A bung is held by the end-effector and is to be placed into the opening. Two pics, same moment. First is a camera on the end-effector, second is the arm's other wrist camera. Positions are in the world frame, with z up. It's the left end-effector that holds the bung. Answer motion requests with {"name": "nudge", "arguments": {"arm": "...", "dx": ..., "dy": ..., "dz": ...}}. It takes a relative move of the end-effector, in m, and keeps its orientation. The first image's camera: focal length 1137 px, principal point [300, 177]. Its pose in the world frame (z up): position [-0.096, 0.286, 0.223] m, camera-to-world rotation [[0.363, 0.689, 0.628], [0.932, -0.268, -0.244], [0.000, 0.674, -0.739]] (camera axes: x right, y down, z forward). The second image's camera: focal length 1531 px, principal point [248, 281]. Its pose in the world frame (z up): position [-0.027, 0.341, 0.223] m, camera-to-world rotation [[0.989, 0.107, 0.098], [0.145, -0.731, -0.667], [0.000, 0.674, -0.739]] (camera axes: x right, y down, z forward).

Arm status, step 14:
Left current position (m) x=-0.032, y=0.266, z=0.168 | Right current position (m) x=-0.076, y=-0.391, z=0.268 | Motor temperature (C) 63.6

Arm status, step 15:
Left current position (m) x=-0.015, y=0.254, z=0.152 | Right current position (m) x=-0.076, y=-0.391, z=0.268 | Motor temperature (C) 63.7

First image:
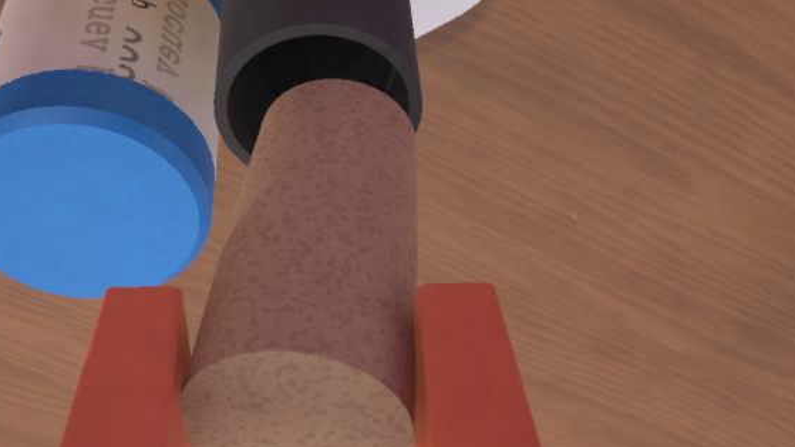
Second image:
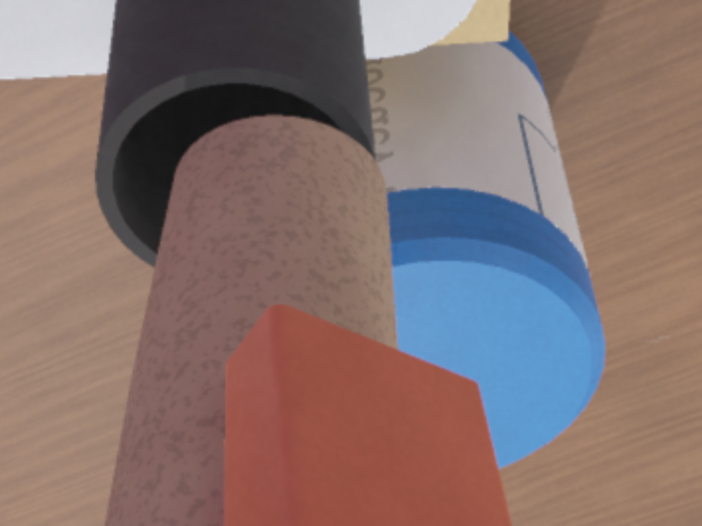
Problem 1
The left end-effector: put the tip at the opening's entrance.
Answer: {"name": "nudge", "arguments": {"arm": "left", "dx": -0.004, "dy": -0.001, "dz": -0.002}}
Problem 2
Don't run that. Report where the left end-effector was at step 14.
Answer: x=-0.032, y=0.266, z=0.168
